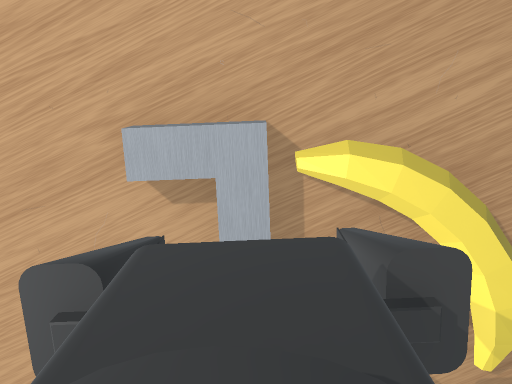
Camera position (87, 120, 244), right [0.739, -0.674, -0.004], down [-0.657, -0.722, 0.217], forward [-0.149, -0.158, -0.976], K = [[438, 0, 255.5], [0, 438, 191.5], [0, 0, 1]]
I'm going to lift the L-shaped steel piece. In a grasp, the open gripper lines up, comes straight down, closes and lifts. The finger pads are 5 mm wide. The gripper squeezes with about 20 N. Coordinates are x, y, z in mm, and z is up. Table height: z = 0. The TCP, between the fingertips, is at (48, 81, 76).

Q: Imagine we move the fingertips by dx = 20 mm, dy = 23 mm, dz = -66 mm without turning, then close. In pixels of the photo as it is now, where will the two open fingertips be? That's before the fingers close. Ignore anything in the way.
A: (185, 146) and (314, 140)

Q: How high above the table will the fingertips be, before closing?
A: 11 mm

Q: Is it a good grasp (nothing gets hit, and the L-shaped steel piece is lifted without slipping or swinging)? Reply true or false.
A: false

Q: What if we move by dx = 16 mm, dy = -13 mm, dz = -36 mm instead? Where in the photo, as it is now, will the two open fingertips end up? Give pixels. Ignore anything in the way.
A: (223, 214) and (366, 208)

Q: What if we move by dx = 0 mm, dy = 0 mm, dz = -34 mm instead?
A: (179, 218) and (324, 211)

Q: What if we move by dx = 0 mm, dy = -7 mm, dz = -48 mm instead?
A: (194, 220) and (329, 214)

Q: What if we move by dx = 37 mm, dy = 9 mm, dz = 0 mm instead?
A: (216, 162) and (395, 154)

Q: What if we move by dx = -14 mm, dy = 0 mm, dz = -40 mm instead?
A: (162, 232) and (301, 226)

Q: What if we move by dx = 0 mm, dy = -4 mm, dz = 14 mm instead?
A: (164, 261) and (350, 253)

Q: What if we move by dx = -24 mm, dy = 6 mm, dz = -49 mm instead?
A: (144, 231) and (277, 225)
